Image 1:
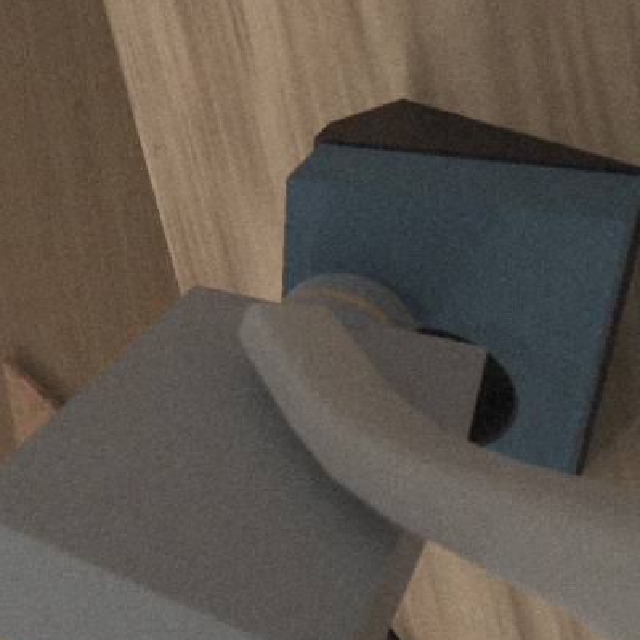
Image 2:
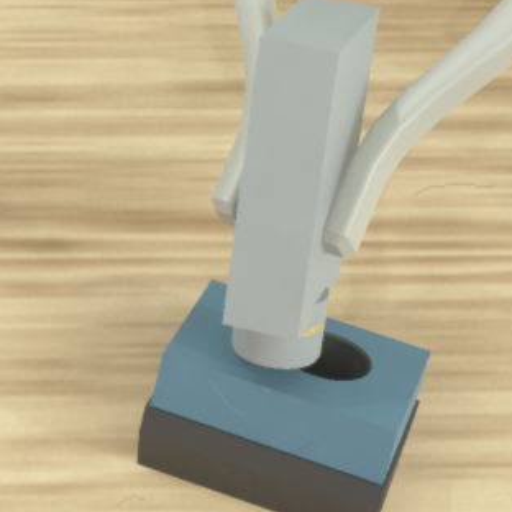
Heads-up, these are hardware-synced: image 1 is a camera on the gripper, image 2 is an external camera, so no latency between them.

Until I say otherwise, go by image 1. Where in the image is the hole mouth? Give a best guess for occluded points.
(432, 390)
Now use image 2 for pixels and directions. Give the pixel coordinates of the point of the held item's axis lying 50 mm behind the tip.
(306, 126)
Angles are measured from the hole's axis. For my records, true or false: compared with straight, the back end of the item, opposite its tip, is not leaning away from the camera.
False
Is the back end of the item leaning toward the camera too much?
No
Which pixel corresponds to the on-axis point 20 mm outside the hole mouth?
(347, 274)
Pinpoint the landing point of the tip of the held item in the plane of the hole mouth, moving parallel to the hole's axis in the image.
(271, 363)
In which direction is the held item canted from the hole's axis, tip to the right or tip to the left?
right
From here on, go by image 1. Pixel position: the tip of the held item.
(346, 330)
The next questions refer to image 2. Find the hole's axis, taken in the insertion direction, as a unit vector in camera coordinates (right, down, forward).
[-0.19, 0.87, 0.45]
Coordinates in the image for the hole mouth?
(324, 354)
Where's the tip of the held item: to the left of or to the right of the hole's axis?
left
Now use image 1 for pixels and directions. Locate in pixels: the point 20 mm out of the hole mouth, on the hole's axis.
(386, 470)
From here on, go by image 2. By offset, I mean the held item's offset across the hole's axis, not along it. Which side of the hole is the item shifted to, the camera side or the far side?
The camera side, 10.1 mm.
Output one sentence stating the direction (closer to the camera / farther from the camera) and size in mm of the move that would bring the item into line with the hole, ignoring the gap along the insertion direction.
Move it 10.1 mm farther from the camera.
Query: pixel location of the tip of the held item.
(275, 350)
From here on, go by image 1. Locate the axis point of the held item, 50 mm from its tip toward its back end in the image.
(210, 514)
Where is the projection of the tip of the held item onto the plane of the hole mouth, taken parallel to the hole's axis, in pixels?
(354, 319)
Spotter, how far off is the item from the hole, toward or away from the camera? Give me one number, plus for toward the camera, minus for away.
+5.0 mm
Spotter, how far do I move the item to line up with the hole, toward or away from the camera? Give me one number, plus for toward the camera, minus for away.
-5.0 mm
